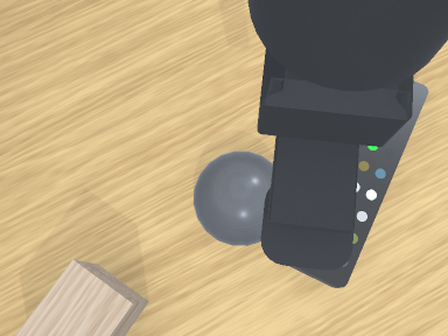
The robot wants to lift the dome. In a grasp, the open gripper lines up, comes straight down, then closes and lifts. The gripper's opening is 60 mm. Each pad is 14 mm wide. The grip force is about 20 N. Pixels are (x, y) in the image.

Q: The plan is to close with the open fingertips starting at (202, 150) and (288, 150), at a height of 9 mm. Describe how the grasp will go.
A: A finger catches its edge, and pushes it aside.
